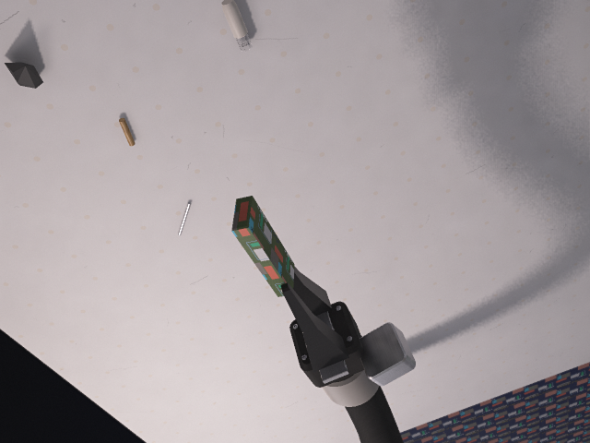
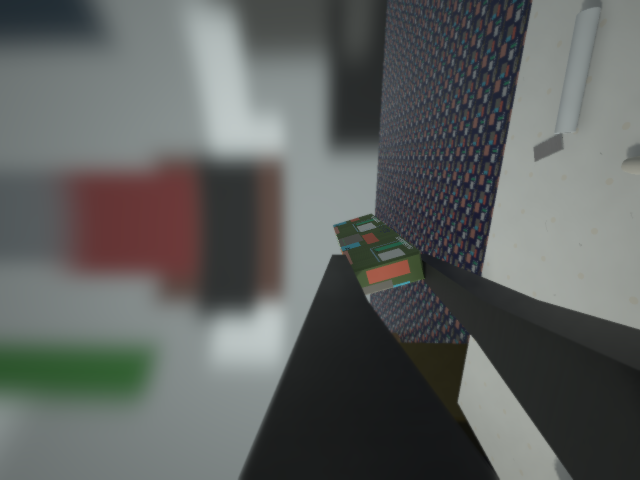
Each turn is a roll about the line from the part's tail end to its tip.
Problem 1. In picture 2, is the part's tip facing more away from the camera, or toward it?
Away
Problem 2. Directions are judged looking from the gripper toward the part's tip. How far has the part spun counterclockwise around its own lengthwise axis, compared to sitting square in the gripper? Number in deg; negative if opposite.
17
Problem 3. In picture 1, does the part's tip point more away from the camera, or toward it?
Toward
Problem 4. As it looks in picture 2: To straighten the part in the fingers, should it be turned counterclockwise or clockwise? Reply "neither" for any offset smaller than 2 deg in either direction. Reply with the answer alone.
Clockwise
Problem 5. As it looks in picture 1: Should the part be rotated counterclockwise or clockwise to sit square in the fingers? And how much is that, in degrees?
Counterclockwise, 17 deg
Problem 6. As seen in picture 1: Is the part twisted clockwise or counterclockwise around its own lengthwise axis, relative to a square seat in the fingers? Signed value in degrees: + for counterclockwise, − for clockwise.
-17
